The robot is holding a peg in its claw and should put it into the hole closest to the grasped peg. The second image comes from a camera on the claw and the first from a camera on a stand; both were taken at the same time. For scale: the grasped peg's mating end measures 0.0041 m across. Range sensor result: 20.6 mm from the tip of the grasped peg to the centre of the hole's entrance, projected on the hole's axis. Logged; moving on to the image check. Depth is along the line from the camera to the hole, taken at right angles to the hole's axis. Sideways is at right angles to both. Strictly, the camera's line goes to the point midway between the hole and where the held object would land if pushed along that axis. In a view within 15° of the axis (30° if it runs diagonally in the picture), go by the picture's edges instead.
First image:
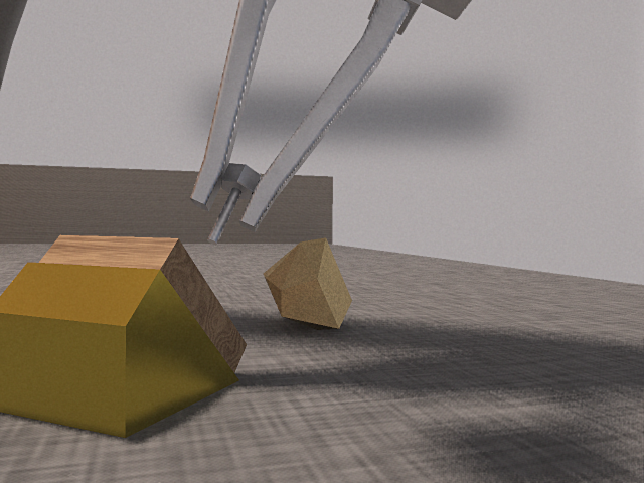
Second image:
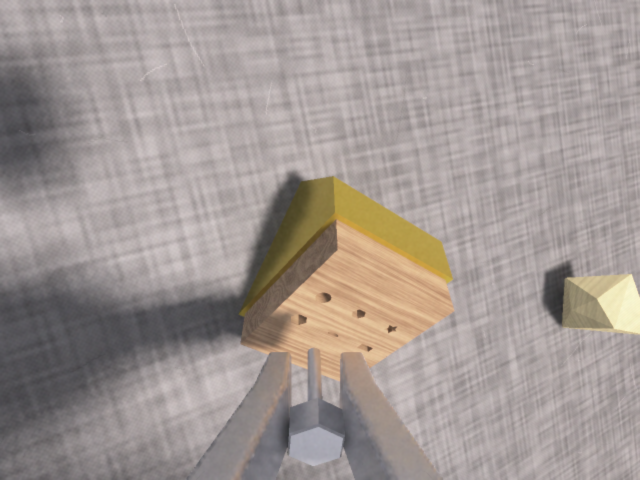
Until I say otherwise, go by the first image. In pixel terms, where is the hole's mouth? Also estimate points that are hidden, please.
(182, 278)
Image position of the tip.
(212, 242)
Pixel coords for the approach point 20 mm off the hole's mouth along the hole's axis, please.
(205, 237)
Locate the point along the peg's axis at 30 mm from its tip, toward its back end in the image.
(242, 178)
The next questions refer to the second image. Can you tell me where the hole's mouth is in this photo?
(323, 297)
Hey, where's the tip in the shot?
(313, 352)
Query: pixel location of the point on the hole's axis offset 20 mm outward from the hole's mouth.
(323, 348)
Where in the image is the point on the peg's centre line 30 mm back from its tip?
(315, 436)
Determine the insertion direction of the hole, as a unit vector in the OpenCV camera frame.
[0.00, -0.68, 0.74]
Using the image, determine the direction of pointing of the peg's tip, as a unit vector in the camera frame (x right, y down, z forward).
[-0.03, -0.47, 0.88]
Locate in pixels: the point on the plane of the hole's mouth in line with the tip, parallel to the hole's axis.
(314, 300)
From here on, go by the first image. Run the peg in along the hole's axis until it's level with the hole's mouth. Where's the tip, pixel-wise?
(189, 283)
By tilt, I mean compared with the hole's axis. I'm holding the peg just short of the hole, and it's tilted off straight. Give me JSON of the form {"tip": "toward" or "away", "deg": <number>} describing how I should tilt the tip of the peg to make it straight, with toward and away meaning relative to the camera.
{"tip": "toward", "deg": 15}
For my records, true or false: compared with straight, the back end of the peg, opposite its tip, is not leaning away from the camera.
True
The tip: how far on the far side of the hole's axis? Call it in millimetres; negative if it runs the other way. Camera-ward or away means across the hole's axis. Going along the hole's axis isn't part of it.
1.3
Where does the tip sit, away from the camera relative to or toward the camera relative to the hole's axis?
away
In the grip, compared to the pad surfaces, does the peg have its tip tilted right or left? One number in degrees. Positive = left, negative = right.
-1
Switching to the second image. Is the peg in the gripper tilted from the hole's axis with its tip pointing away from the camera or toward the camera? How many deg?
away, 15 deg
